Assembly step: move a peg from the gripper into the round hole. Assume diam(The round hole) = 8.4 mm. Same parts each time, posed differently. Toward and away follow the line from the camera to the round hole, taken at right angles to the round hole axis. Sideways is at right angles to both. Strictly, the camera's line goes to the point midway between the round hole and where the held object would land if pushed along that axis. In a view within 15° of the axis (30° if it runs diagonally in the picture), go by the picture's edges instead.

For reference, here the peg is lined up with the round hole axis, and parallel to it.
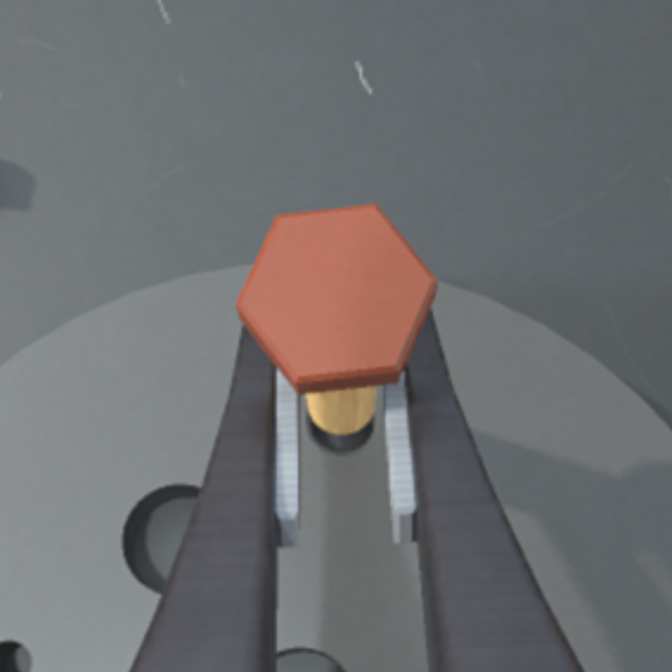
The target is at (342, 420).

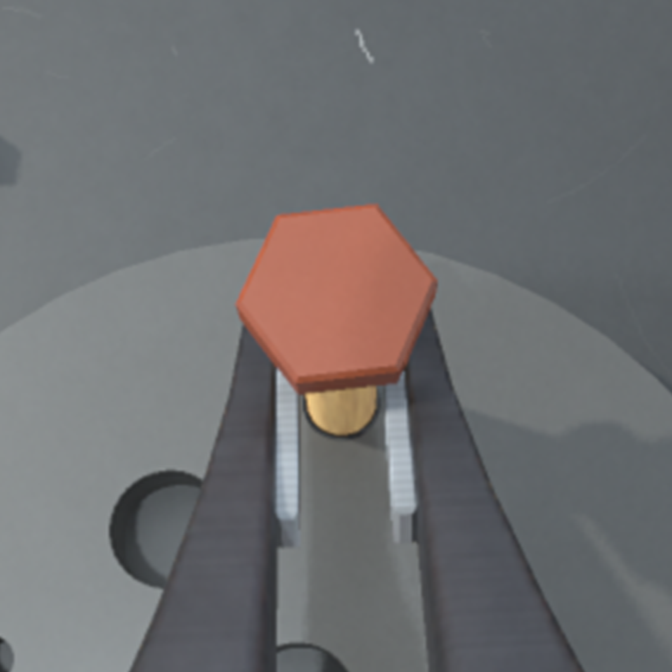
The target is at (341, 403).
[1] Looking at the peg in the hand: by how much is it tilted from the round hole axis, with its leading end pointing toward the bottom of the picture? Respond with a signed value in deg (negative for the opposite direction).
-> 0
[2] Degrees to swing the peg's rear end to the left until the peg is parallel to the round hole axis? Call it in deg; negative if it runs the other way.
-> 0

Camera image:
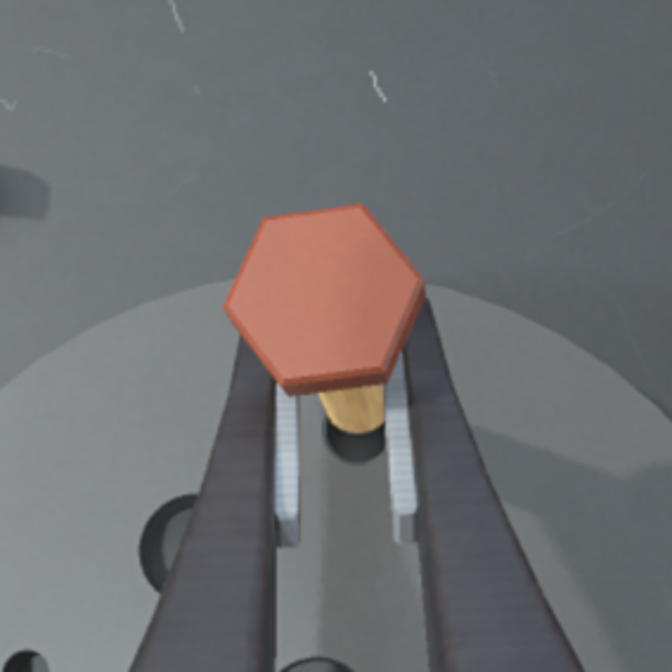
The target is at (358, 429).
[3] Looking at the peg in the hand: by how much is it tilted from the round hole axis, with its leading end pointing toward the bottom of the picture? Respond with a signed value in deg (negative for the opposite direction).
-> 0
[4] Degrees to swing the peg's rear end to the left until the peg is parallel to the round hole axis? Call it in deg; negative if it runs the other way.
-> -4

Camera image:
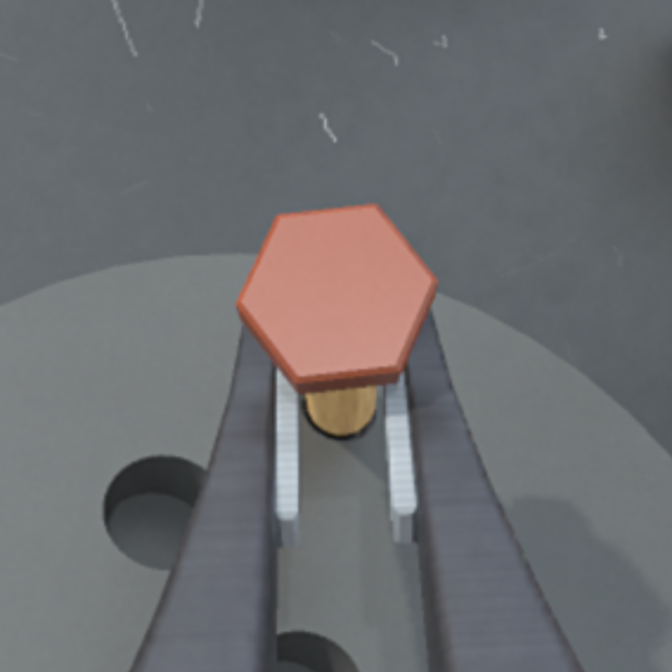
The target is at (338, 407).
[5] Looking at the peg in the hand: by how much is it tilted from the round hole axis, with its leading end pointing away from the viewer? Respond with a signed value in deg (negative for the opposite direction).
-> 20
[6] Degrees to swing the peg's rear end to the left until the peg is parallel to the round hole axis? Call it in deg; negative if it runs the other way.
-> -6

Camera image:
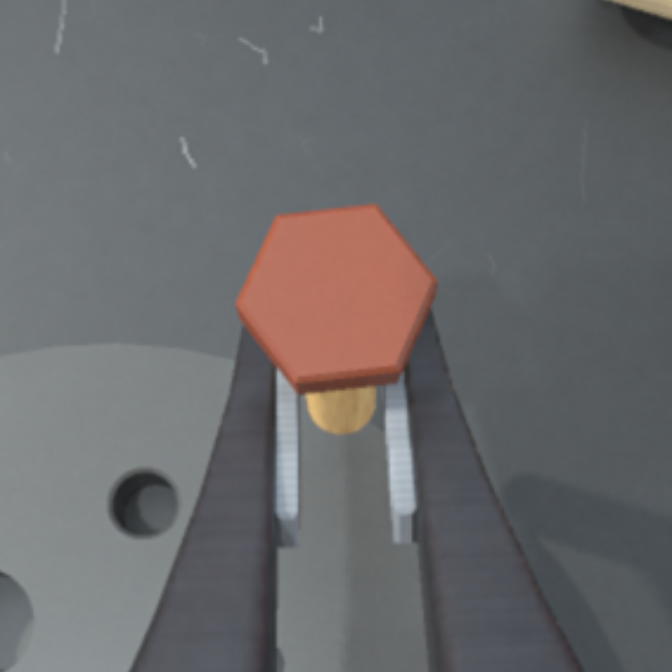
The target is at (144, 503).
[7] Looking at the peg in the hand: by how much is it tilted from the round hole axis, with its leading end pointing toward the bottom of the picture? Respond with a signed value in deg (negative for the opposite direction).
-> 0
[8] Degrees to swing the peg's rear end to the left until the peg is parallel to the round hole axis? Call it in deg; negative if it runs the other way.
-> 0

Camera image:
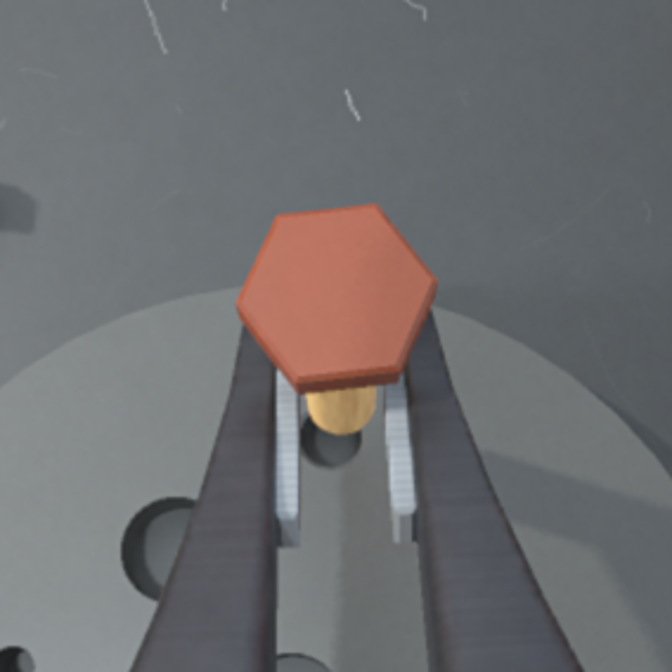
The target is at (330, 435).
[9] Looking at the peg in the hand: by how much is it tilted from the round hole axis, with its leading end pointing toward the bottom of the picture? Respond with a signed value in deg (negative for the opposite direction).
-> 0
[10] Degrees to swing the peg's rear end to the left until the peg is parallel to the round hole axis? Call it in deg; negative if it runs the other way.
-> 0

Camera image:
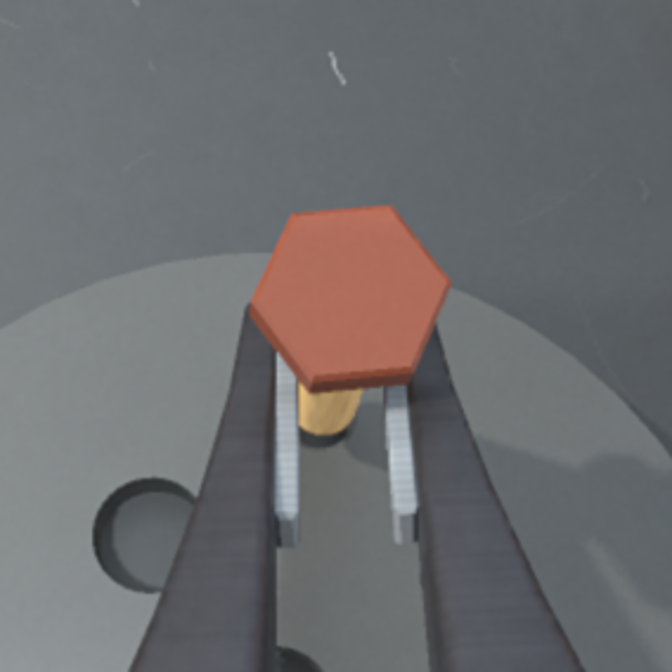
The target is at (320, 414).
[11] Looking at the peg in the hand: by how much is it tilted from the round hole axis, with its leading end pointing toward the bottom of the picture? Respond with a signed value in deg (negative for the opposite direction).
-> 0
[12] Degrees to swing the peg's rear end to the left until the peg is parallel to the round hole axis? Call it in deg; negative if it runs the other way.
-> 0

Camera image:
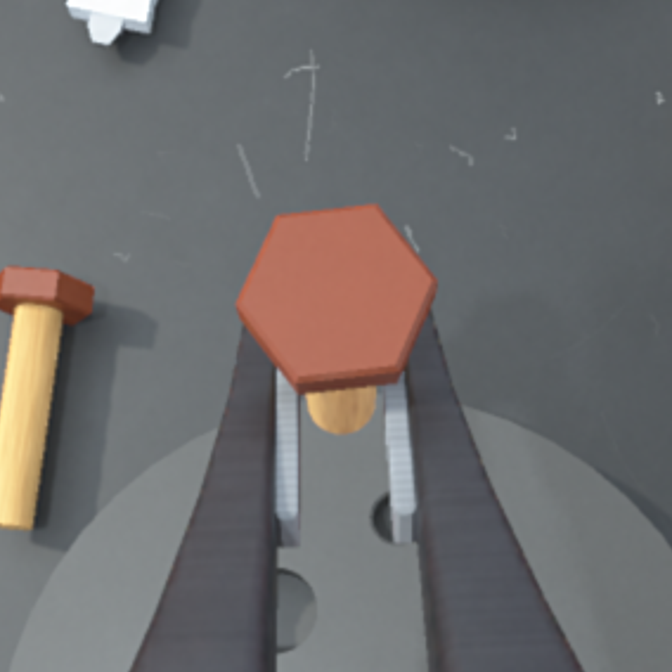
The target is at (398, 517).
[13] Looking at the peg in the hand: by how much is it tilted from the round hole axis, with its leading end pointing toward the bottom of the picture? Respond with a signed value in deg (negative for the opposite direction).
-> 0
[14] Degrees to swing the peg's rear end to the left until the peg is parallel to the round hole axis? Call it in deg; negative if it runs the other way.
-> 2
